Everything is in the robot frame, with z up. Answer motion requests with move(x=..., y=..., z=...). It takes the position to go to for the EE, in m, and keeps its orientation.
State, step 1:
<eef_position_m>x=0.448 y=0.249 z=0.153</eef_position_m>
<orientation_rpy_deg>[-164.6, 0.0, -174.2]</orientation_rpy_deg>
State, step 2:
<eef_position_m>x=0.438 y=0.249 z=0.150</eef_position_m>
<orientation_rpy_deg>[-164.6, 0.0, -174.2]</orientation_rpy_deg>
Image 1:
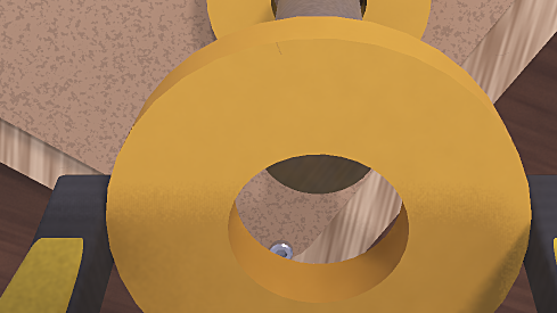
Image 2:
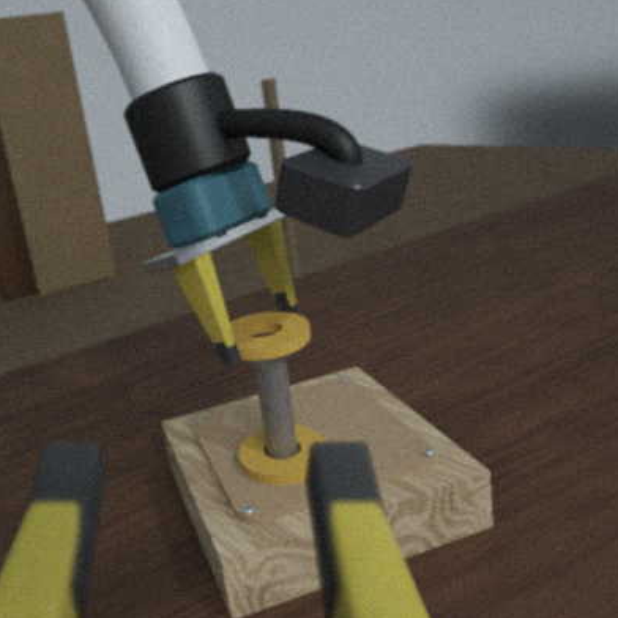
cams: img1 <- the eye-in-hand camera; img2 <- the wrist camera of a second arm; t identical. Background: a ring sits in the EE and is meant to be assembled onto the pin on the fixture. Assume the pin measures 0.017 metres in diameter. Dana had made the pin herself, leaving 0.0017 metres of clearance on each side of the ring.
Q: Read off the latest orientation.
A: [-164.6, 0.0, -174.2]
